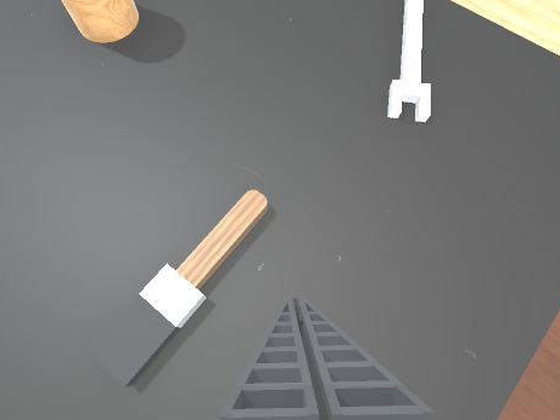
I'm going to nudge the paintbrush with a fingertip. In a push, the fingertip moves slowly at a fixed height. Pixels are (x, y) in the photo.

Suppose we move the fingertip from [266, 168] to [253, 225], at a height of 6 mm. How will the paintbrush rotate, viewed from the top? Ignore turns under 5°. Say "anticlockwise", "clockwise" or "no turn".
clockwise
